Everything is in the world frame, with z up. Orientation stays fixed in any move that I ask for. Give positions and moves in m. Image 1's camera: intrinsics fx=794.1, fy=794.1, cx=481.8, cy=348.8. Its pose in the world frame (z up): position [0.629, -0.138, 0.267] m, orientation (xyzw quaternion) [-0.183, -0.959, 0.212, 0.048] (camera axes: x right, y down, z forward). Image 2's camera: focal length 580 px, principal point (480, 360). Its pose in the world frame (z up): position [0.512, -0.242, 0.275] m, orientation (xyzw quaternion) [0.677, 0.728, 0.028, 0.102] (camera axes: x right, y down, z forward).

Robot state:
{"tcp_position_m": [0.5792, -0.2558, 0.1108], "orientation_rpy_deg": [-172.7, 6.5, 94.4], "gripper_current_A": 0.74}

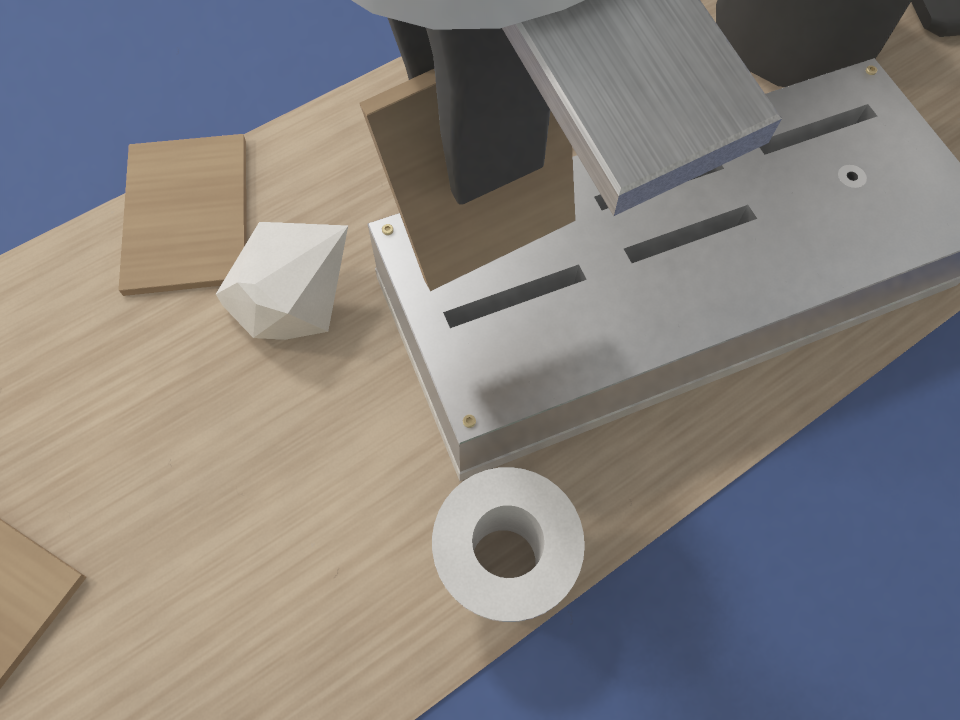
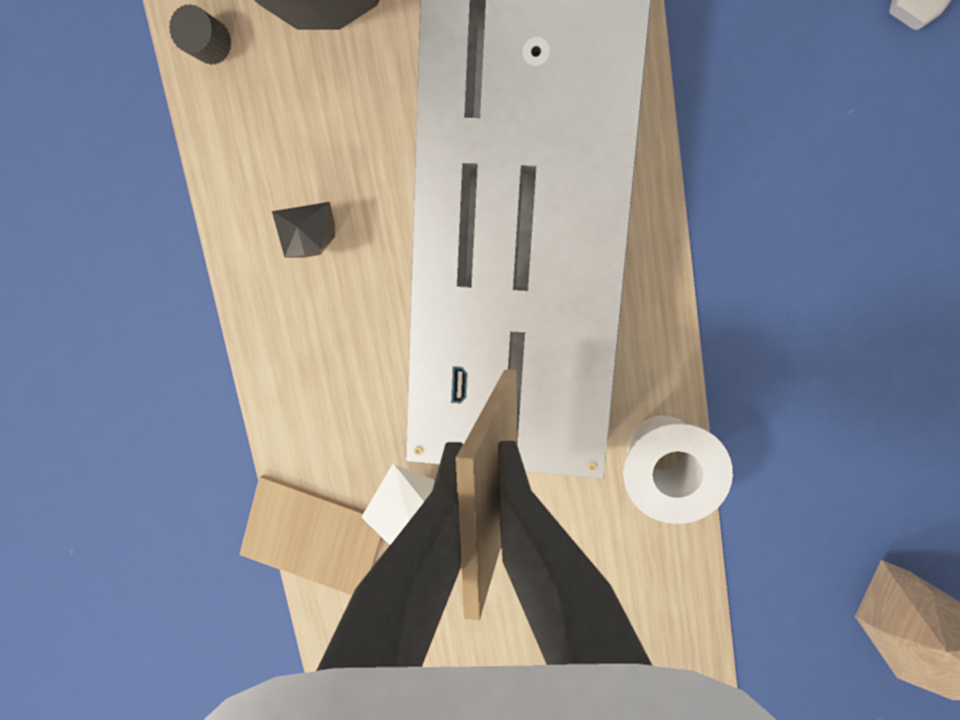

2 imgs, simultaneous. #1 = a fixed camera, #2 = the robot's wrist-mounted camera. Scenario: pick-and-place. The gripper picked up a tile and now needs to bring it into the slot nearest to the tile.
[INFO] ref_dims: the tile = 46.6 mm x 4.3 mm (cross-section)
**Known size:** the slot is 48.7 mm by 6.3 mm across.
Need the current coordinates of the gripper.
[0.5792, -0.2558, 0.1108]

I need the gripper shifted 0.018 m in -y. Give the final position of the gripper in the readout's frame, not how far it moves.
[0.5792, -0.2738, 0.1108]
